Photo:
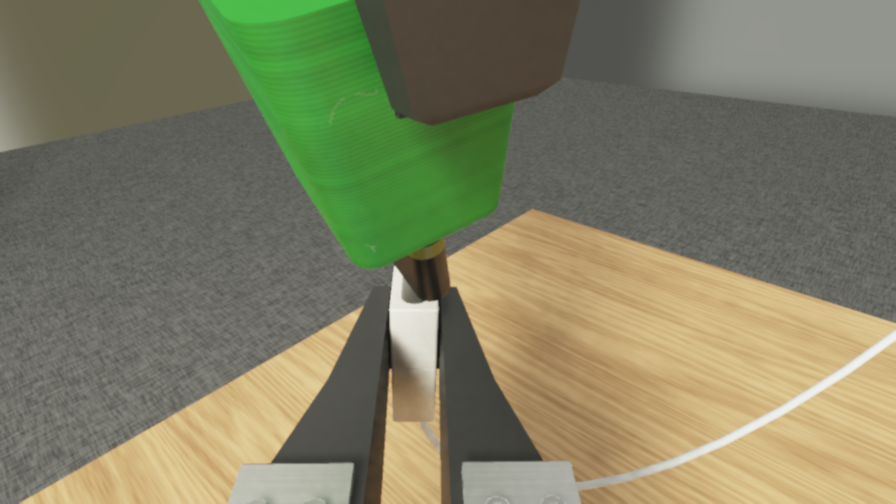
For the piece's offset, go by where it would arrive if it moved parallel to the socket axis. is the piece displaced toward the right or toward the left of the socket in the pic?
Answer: toward the left

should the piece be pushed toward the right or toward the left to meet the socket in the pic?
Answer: toward the right

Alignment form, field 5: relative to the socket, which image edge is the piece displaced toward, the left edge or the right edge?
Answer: Left edge

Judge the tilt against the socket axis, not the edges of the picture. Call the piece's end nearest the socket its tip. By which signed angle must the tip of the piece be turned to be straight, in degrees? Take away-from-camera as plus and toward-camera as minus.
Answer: -17°

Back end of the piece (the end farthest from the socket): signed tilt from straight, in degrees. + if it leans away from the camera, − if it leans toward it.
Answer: -17°

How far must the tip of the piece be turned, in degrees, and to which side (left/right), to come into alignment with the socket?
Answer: 9 degrees, left

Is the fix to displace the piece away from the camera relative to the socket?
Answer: Yes

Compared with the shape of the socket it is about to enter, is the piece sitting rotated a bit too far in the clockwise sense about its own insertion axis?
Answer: No

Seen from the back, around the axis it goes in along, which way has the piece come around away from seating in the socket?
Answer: Counterclockwise

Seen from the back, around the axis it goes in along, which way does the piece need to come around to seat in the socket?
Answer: Clockwise
